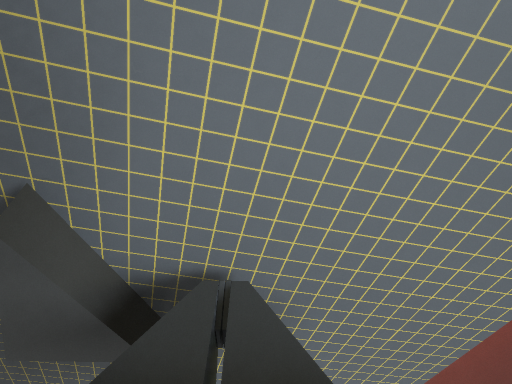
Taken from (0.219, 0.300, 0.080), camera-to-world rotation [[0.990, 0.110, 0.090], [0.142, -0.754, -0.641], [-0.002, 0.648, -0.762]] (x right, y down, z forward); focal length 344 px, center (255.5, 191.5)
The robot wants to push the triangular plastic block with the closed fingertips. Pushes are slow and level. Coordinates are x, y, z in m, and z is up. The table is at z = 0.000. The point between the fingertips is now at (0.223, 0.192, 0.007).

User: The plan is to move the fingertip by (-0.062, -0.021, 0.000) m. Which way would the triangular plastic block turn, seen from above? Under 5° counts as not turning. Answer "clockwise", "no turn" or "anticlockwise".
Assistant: clockwise

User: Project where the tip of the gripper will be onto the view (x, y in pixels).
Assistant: (60, 306)
